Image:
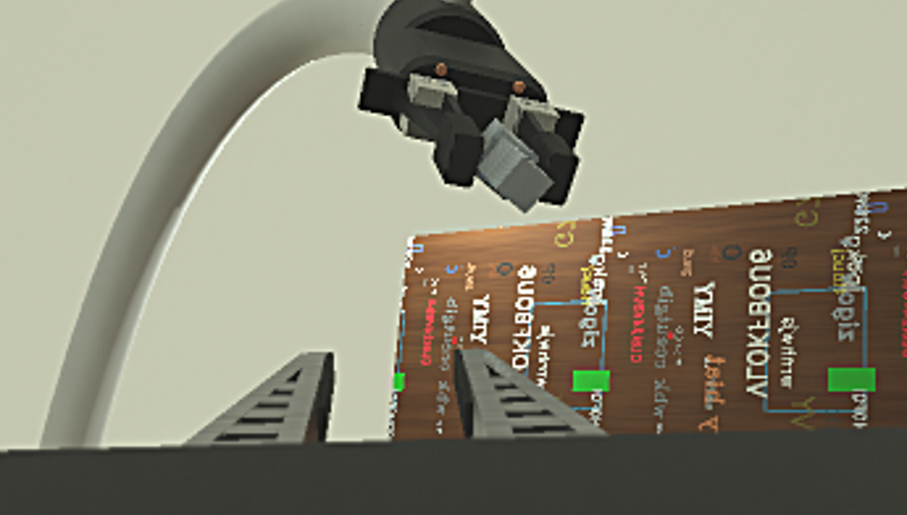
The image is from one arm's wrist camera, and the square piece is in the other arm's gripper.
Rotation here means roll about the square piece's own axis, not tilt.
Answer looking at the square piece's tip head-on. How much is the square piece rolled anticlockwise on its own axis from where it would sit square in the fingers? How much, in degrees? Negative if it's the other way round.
-27
